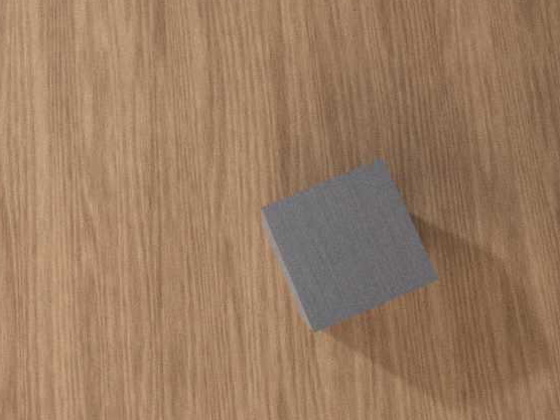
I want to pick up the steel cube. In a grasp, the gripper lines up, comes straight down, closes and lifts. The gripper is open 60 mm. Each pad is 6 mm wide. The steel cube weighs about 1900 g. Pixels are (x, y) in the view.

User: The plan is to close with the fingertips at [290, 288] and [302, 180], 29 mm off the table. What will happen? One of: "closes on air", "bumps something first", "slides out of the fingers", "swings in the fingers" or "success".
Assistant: bumps something first
